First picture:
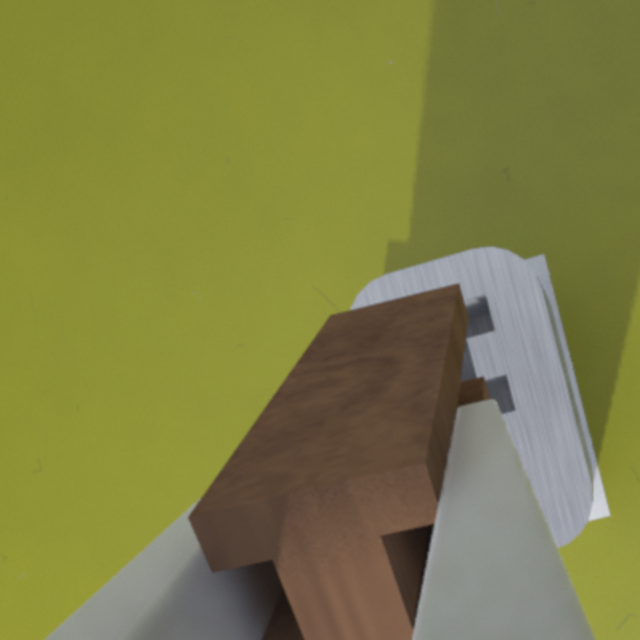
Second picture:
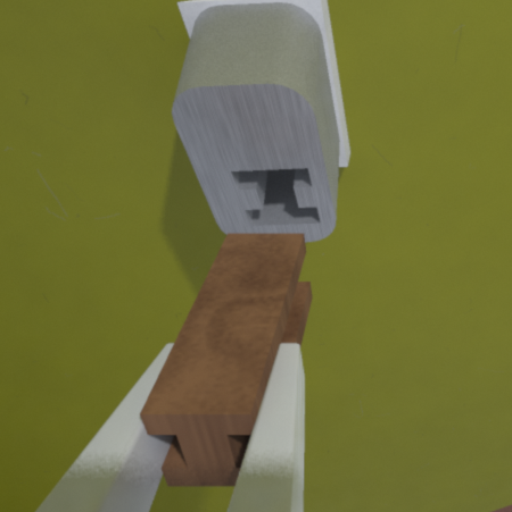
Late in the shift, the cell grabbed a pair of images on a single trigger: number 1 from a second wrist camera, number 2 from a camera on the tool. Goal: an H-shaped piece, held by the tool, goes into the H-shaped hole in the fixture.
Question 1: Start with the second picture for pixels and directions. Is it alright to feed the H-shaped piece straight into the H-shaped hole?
Not yet. Tilt the H-shaped piece's back end 7° to the right and 18° further from the camera, pivoting on its tip. Then push it straight in.
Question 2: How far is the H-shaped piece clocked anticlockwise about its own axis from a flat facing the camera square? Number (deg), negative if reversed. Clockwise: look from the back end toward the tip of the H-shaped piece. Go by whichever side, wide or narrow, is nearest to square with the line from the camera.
24
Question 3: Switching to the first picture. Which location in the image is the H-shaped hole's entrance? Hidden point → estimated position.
[444, 368]
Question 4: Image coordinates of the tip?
[413, 362]
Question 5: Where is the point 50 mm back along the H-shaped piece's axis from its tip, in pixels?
[373, 494]
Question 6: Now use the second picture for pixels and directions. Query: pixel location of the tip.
[271, 266]
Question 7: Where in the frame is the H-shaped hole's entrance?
[277, 198]
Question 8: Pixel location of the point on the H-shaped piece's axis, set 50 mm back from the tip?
[231, 382]
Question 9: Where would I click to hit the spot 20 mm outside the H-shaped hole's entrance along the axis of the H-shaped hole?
[271, 248]
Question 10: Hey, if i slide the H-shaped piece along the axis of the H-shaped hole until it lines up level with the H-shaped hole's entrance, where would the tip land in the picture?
[279, 199]
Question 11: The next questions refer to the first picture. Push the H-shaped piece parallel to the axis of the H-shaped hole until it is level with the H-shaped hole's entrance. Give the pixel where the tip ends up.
[441, 366]
